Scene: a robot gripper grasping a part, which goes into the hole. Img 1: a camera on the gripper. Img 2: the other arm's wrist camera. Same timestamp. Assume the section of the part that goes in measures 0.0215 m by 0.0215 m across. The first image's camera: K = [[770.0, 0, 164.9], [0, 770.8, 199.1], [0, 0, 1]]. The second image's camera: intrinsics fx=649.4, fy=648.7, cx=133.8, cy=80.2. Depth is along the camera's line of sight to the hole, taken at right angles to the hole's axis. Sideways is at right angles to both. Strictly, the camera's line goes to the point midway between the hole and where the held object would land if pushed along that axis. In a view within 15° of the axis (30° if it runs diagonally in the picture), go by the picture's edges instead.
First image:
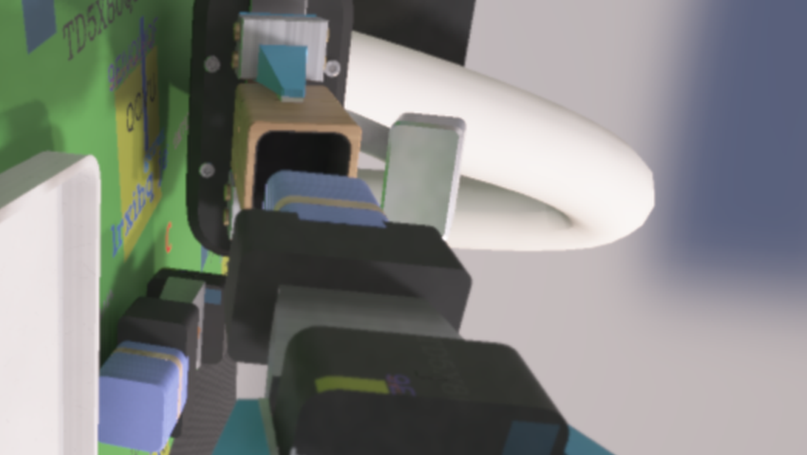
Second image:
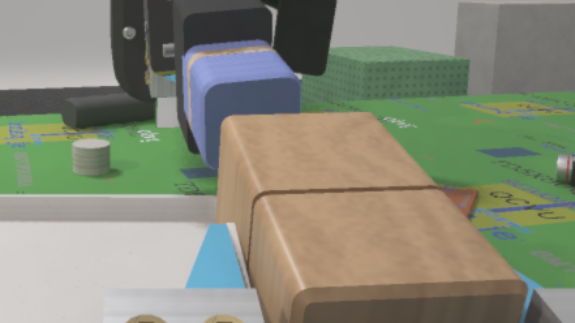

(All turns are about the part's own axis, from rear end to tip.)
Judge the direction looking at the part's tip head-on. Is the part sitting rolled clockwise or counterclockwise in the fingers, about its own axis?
counterclockwise
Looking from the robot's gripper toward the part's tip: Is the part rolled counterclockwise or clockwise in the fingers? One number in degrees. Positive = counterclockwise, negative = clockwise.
-4
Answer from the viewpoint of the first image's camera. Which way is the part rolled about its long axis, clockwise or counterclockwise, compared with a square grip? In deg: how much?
clockwise, 4°
